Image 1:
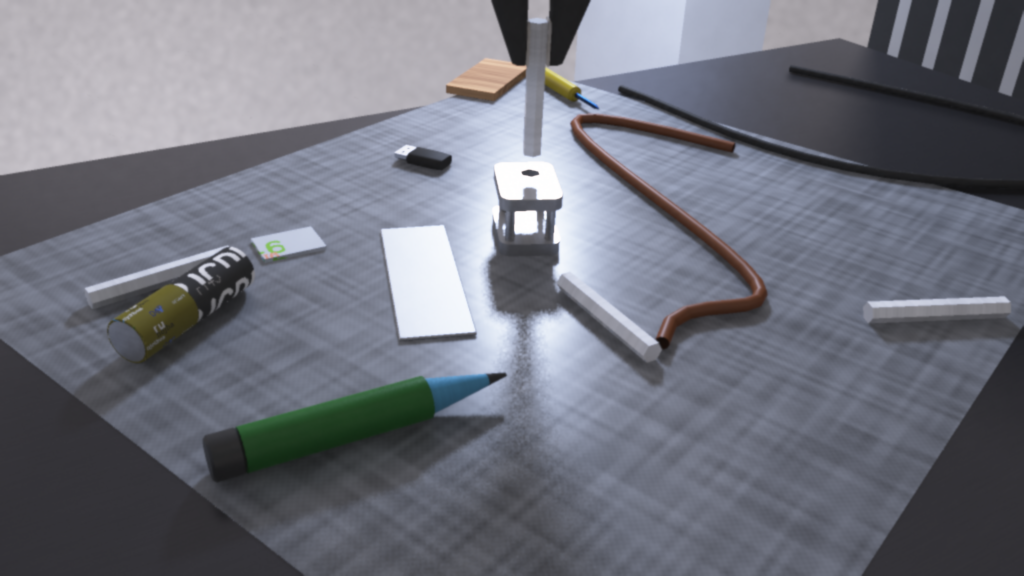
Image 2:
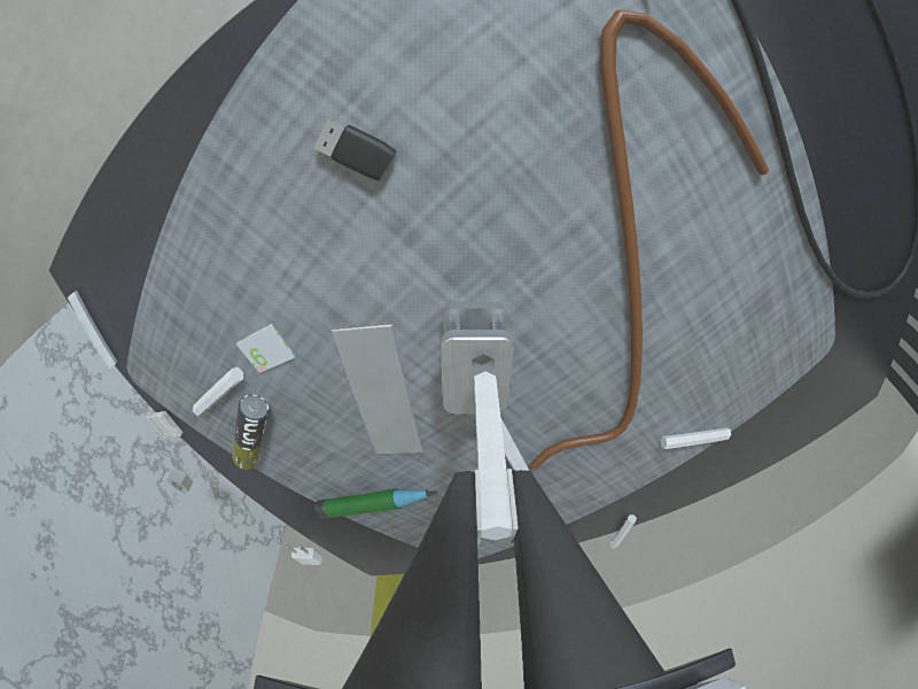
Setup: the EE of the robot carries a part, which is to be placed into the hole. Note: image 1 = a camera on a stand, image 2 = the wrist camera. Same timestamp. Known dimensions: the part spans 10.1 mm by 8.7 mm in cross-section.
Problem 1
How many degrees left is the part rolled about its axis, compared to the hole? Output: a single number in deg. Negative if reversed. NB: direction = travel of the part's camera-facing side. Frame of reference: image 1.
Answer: 0
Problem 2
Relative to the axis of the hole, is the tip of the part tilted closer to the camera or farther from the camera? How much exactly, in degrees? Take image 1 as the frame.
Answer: 0°
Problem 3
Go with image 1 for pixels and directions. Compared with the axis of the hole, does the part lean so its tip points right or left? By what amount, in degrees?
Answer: 0°
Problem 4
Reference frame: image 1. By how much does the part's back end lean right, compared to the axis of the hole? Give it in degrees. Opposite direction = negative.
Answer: 0
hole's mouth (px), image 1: (530, 173)
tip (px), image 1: (531, 153)
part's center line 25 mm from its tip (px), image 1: (533, 107)
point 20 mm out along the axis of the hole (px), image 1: (532, 137)
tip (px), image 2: (484, 380)
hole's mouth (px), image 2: (482, 364)
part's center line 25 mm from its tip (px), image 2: (488, 425)
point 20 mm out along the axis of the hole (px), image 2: (485, 395)
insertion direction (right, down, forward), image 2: [0.00, -0.58, 0.82]
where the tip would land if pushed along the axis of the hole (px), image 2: (483, 364)
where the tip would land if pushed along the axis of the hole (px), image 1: (530, 173)
